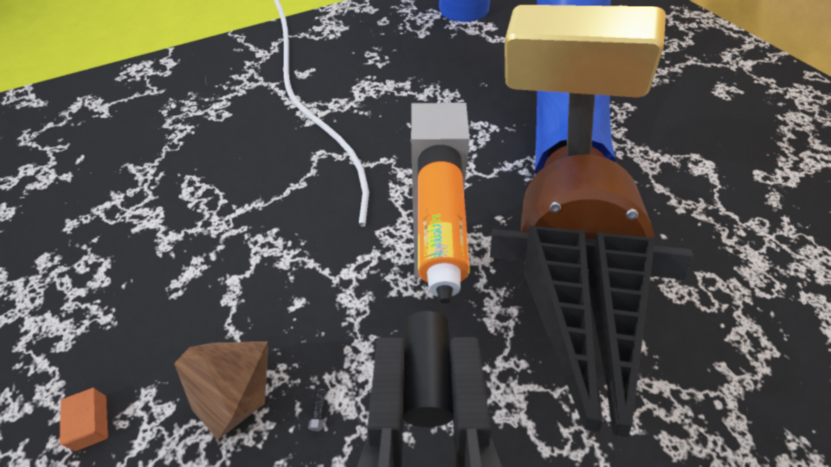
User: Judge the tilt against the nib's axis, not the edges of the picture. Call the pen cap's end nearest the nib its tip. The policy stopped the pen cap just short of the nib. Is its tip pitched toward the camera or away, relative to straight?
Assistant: Its tip is pitched away from the camera.
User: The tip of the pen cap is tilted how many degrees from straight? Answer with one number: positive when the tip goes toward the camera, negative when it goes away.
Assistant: -5.2°
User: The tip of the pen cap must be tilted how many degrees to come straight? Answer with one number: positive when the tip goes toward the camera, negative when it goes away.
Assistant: +5.2°
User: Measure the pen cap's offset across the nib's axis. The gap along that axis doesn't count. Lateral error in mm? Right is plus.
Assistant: -6.9 mm
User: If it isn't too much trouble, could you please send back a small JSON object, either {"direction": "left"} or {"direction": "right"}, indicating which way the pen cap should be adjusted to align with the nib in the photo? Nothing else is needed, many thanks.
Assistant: {"direction": "right"}
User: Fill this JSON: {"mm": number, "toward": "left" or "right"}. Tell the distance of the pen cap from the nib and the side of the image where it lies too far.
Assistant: {"mm": 6.9, "toward": "left"}
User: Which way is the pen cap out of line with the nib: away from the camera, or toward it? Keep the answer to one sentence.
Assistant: It is out of line away from the camera.
